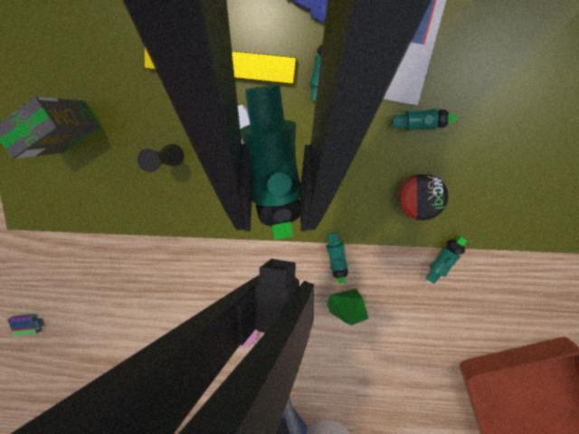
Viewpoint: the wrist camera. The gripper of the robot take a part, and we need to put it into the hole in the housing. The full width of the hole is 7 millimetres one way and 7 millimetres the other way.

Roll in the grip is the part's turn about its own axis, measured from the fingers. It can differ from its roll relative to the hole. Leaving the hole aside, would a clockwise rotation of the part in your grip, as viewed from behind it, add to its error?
No

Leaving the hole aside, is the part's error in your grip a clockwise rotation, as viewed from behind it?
No

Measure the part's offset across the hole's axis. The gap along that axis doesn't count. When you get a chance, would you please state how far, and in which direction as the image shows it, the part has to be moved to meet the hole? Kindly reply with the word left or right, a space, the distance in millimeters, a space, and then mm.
left 1.3 mm

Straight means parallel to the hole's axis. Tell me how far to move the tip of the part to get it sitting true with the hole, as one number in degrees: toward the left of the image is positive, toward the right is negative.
7°

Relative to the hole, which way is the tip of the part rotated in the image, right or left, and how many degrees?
Right, 7 degrees

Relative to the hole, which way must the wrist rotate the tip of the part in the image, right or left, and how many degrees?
Left, 7 degrees

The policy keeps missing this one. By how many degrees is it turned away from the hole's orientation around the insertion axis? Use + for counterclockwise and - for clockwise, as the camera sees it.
33°

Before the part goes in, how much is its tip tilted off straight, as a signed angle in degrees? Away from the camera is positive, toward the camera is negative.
+17°

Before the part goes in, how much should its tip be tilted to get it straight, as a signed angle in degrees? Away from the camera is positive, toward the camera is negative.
-17°

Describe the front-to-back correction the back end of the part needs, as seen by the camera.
Leaning away from the camera
